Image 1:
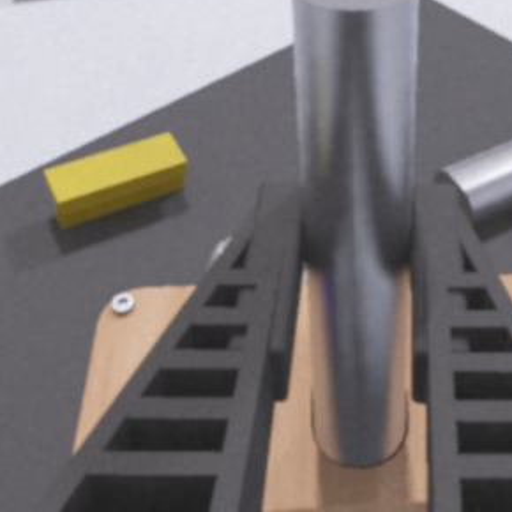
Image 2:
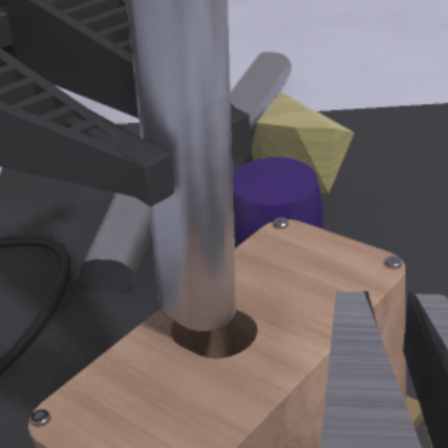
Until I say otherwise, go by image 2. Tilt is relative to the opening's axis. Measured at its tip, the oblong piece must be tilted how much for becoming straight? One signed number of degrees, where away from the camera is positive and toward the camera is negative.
-4.1°
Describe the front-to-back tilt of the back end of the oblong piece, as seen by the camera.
Leaning toward the camera
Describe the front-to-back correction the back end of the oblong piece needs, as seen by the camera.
Leaning away from the camera
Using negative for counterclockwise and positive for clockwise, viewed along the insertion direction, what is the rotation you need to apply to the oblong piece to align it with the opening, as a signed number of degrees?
-5.2°
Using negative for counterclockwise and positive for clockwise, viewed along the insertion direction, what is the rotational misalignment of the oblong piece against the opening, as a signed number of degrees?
+5.2°
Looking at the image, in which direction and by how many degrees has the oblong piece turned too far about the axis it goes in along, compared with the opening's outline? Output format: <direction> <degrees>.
clockwise 5.2
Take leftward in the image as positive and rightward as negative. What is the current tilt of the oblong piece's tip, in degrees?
5.6°
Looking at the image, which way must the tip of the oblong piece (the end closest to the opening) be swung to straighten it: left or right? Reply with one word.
right
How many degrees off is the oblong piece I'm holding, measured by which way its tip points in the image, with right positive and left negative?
-5.6°
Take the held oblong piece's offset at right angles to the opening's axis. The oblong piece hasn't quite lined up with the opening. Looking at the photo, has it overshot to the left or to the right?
It has overshot to the left.
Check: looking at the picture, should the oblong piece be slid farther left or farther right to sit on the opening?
Farther right
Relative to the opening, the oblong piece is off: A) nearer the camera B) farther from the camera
B
